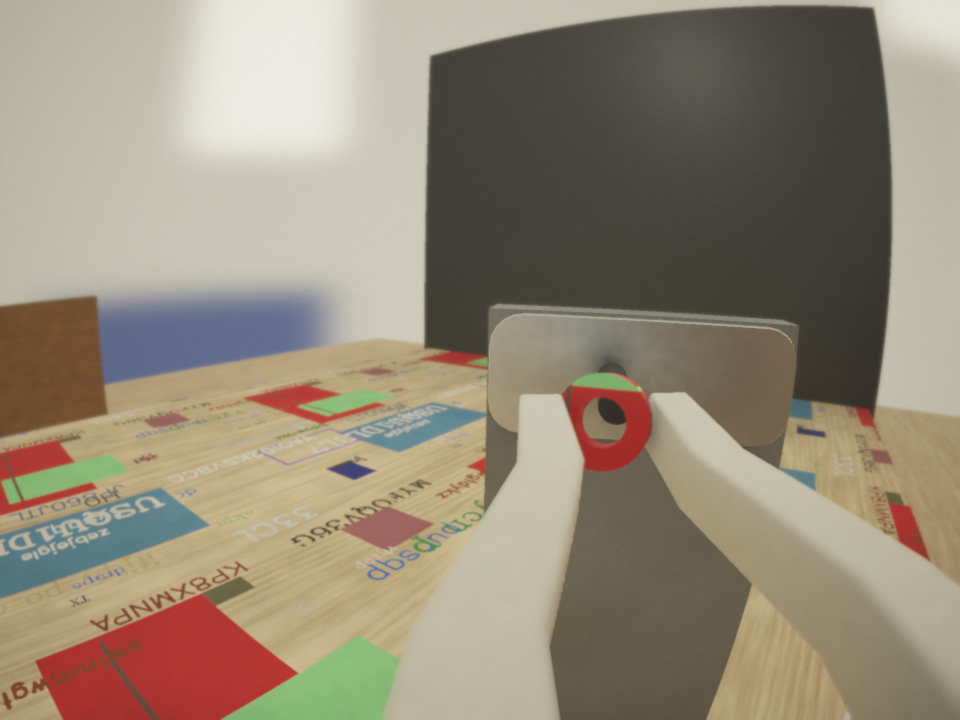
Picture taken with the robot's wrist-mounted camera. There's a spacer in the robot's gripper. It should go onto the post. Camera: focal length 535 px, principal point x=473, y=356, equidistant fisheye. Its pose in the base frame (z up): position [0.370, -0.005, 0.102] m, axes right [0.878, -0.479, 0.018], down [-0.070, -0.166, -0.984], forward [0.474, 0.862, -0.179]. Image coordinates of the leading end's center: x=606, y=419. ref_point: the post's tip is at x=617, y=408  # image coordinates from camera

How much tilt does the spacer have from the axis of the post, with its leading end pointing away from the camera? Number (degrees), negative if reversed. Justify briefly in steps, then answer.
Leading end at x=606, y=419
10 mm back along its center line: x=596, y=425
If it were straight, that would be at x=607, y=435
The difference has a component of 11.5 px towards the camera
At about 5.24 px/mm, that's 11.5 / 5.24 = 2.2 mm
Its tail end leans asin(2.2 / 10) = 13° that way, so its leading end points away from the camera
Final answer: 13
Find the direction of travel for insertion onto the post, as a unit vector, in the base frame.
[0.65, 0.76, 0.00]
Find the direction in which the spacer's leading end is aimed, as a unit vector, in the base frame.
[0.79, 0.59, -0.18]
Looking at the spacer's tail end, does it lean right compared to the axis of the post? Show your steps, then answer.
Leading end at x=606, y=419
10 mm back along its center line: x=596, y=425
If it were straight, that would be at x=607, y=435
The difference has a component of 9.5 px left
At about 5.48 px/mm, that's 9.5 / 5.48 = 1.7 mm
Its tail end leans asin(1.7 / 10) = 10° that way, so its leading end points right
Final answer: no
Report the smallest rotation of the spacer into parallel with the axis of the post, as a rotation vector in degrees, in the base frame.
[8, -7, 13]
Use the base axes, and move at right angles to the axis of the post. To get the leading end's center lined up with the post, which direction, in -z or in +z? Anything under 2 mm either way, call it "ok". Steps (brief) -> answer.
Move right ≈ 2.6 mm, along [0.74, -0.64, 0.22]
Move away from the camera ≈ 0.1 mm, along [0.17, -0.14, -0.98]
z: 2.6 × 0.22 + 0.1 × -0.98 = 0.5 mm
Final answer: ok
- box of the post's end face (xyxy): [607, 398, 627, 418]
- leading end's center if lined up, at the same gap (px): x=619, y=418
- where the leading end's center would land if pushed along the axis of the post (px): x=605, y=409
